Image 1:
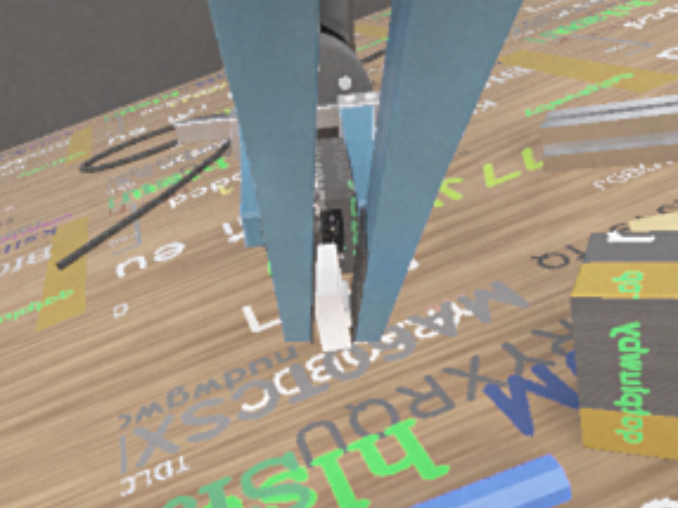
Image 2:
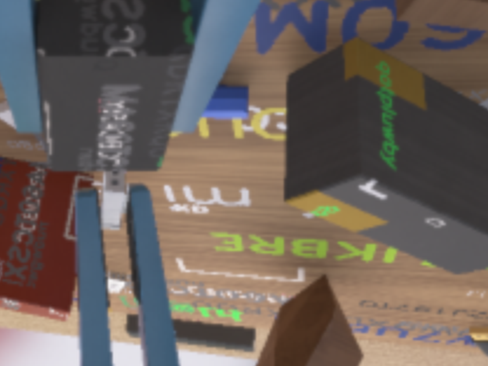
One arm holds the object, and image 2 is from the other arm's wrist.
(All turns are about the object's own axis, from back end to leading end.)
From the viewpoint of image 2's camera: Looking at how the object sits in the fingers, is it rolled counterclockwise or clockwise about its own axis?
clockwise

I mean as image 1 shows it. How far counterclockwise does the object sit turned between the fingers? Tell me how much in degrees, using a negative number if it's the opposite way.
11

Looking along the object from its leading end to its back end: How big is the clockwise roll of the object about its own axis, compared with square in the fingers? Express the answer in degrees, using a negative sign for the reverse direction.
11

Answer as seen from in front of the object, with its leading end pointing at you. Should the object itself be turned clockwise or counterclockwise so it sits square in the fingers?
counterclockwise
